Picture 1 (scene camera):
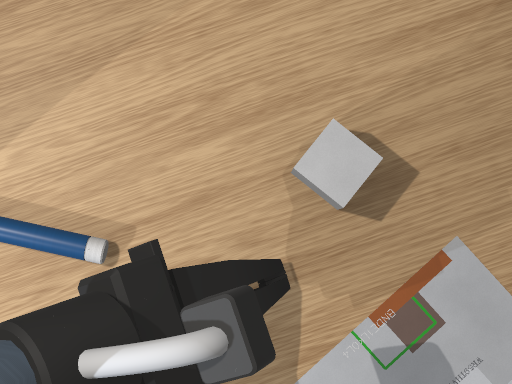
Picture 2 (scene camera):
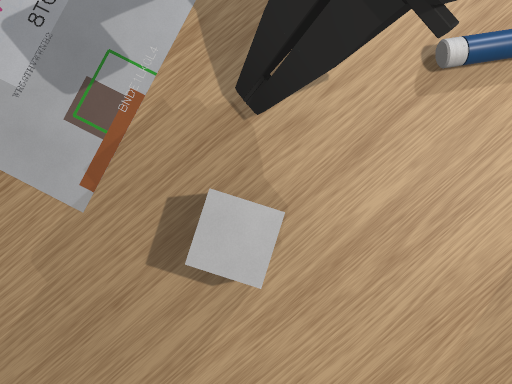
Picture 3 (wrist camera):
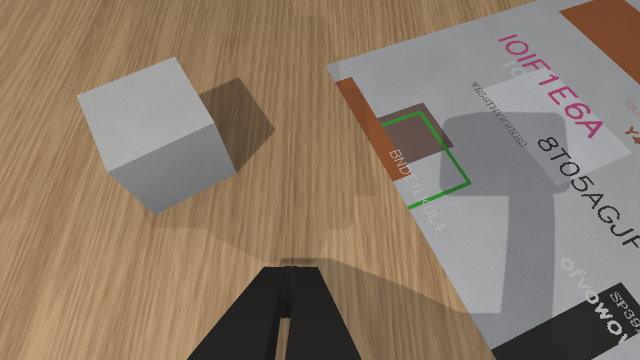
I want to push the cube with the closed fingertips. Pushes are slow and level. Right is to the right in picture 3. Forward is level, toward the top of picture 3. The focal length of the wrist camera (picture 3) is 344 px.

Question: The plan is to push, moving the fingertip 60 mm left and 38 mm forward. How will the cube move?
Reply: It slides, and turns clockwise by about 30° (seen from above).

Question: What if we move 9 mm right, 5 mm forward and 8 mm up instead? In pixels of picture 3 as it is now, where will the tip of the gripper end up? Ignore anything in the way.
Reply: [314, 254]
